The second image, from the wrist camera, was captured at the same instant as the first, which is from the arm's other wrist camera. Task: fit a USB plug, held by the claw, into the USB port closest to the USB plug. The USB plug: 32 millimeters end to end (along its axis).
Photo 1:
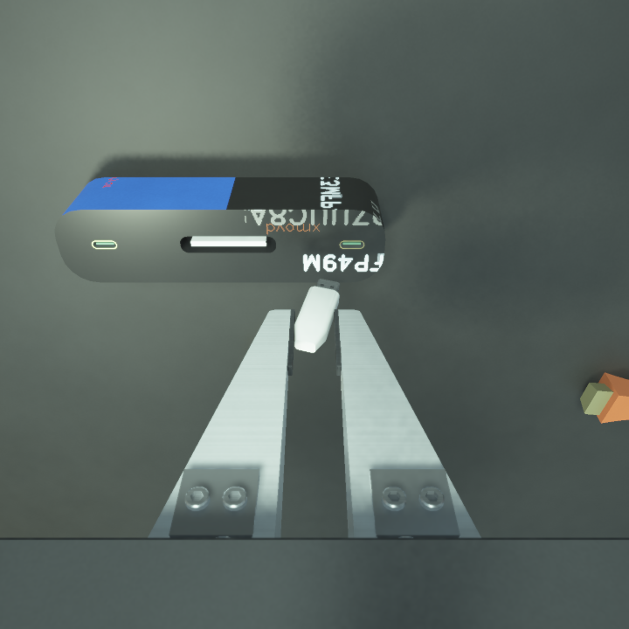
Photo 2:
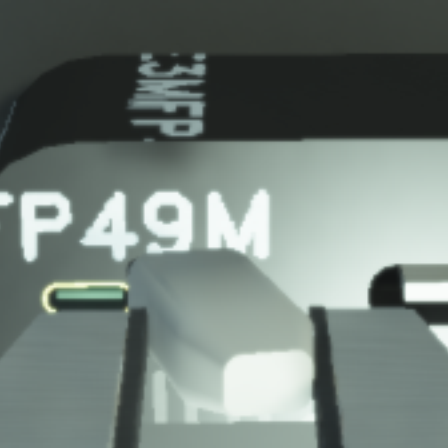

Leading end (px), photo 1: (329, 282)
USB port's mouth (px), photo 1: (352, 244)
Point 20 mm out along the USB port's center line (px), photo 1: (355, 274)
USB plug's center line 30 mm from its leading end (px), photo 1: (306, 342)
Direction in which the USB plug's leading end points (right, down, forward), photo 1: [0.26, -0.69, 0.68]
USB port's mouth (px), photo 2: (89, 298)
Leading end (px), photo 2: (169, 267)
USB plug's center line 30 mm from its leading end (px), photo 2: (261, 375)
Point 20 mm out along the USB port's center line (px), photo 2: (71, 396)
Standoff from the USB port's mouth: 12.0 mm
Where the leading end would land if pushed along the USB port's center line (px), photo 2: (173, 217)
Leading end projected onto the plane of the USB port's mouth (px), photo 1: (328, 265)
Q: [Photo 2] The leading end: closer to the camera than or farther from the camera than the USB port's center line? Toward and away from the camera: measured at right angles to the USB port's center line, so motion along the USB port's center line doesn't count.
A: Closer
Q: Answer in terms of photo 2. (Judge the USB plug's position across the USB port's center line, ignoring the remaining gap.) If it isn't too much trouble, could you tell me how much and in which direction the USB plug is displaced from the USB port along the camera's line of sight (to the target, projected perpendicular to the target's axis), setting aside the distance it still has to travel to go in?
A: 9.9 mm toward the camera
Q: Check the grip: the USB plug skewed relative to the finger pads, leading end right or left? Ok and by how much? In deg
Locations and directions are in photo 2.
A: Left, 15.2 deg
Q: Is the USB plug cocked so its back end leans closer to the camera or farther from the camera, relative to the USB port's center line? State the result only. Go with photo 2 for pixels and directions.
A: Closer
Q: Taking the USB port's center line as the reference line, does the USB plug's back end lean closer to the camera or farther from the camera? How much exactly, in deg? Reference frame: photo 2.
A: Closer, 10.4 deg
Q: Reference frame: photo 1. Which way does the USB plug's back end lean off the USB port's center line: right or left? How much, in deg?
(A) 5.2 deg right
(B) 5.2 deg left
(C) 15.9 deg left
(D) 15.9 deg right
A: C
